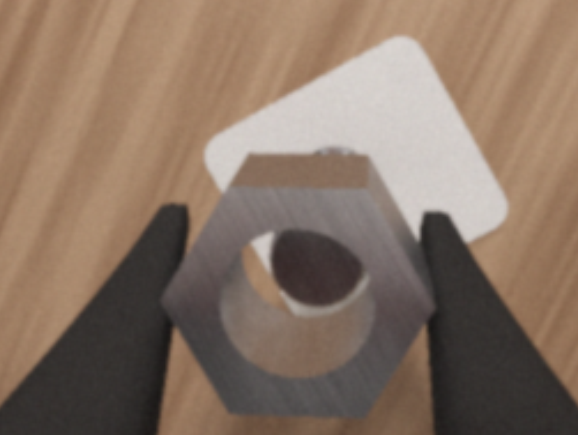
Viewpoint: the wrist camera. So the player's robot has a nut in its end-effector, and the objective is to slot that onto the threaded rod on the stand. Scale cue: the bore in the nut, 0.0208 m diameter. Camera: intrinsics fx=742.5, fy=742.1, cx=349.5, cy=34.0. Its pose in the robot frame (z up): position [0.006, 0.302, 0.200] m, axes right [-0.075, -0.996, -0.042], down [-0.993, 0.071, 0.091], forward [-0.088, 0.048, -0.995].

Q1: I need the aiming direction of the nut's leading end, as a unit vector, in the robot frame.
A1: [0.02, 0.01, -1.00]

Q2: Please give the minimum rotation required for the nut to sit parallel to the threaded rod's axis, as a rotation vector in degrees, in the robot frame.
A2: [0, 1, 0]

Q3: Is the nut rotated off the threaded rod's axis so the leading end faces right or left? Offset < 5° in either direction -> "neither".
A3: neither

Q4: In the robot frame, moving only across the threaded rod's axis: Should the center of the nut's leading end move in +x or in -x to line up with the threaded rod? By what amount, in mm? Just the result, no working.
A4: -x, 13.0 mm

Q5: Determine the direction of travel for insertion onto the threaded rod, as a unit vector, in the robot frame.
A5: [0.00, 0.00, -1.00]

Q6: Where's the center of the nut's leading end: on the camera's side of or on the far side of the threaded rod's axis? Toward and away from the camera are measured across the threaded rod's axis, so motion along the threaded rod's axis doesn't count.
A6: camera's side

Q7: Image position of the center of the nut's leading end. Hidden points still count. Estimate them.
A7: (308, 252)

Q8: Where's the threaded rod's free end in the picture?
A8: (316, 261)

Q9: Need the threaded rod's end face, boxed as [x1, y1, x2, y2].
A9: [271, 217, 362, 305]

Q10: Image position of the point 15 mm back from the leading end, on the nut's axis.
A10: (298, 297)

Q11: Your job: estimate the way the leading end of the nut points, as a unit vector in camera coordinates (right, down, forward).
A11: [0.03, -0.11, 0.99]

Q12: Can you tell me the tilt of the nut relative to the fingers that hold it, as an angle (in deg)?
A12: 38°

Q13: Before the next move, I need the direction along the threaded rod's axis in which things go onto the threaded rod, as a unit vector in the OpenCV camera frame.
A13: [0.04, -0.09, 0.99]

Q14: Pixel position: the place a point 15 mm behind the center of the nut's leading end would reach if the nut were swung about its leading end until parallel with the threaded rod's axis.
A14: (297, 295)

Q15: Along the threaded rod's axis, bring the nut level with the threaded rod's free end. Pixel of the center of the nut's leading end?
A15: (322, 196)
